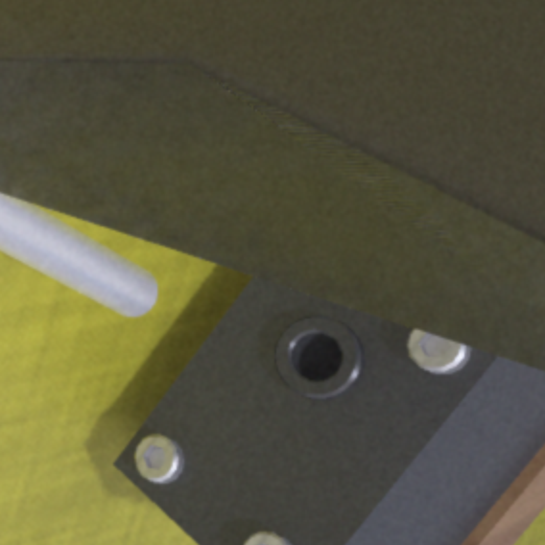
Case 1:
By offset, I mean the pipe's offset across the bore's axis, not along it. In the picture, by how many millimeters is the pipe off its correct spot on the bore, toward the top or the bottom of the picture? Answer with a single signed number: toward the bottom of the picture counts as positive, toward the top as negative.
+2.9 mm
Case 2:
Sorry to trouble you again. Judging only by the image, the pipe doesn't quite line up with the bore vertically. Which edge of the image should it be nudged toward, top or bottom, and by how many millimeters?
Top, 2.9 mm
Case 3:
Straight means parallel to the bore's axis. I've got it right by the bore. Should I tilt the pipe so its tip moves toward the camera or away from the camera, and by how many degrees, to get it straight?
Tip toward the camera, 2°
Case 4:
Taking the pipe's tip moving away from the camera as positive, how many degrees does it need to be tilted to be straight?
-2°
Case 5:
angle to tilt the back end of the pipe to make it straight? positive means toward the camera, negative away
-2°
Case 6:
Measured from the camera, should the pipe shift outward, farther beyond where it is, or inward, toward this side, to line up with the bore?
Inward
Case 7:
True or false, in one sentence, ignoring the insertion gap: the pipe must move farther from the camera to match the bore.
False, it must not move farther from the camera.
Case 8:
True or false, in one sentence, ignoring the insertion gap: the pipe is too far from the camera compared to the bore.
True, it is too far from the camera.
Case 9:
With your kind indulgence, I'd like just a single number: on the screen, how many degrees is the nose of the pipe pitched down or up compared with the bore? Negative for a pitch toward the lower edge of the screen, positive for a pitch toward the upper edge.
-2°
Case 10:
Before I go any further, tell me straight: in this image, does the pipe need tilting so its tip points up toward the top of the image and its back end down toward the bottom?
Yes
